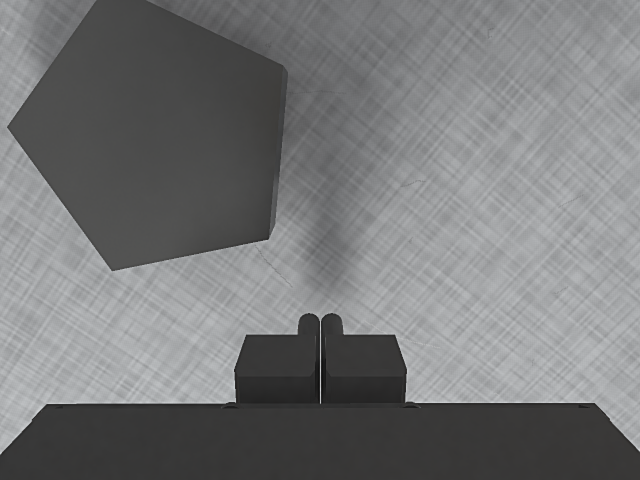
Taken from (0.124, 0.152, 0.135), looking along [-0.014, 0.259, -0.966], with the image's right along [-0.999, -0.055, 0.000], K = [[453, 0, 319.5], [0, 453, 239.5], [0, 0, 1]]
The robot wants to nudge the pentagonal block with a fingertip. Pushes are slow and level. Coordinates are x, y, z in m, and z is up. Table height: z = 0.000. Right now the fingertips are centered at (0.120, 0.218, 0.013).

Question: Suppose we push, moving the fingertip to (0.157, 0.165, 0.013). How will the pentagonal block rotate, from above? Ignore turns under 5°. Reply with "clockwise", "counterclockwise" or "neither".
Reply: counterclockwise

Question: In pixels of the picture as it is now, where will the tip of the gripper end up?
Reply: (193, 159)

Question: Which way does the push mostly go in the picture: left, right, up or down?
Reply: up

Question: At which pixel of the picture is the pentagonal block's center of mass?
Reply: (167, 141)
